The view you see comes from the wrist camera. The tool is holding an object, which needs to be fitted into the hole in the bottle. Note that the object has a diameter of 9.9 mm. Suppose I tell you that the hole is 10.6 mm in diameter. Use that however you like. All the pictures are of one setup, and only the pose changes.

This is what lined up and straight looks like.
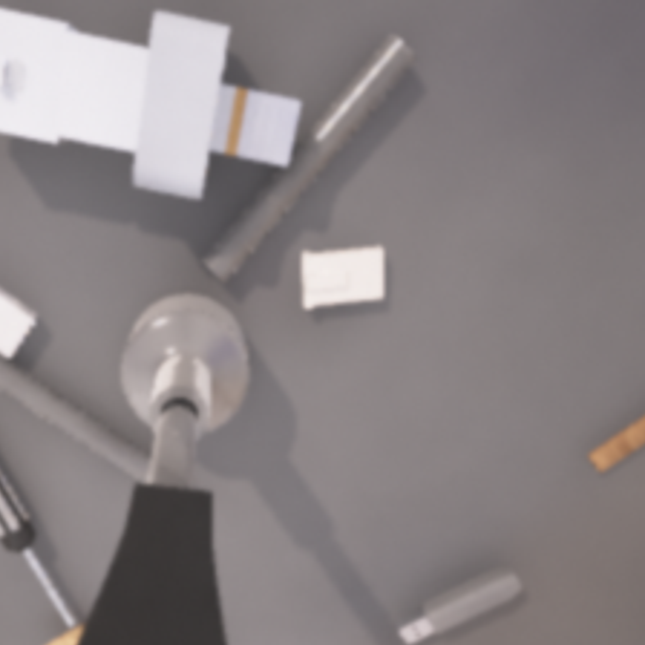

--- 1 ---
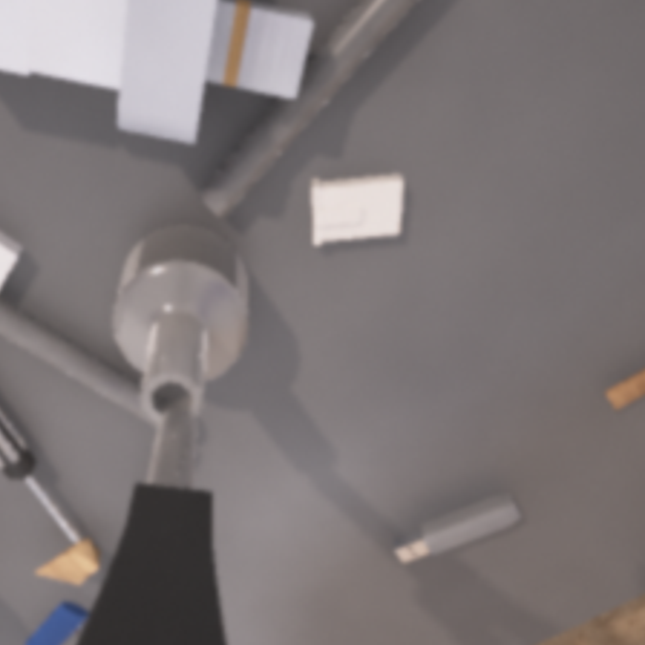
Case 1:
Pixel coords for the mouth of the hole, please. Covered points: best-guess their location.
(171, 399)

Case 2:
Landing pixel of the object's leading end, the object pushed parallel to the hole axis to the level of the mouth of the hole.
(178, 417)

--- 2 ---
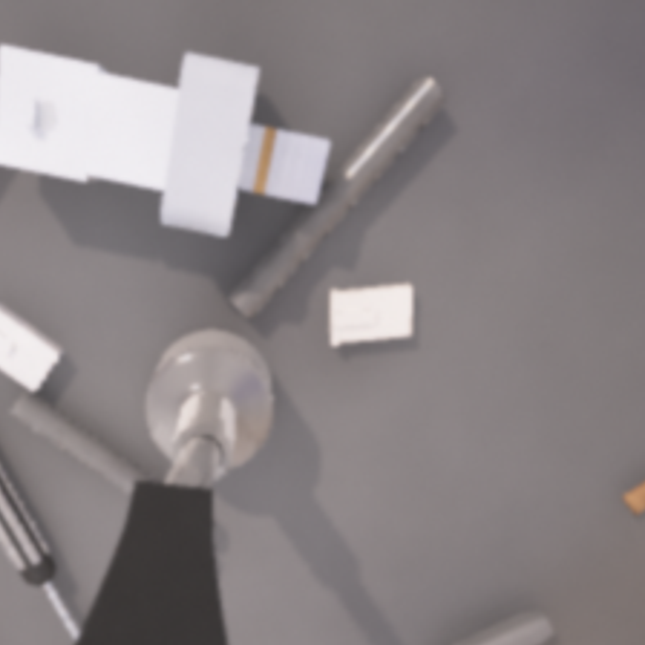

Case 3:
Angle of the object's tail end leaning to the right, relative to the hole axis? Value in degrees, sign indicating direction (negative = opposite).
-5

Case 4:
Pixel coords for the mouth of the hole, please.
(202, 453)

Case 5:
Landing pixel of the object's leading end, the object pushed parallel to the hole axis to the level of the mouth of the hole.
(201, 453)
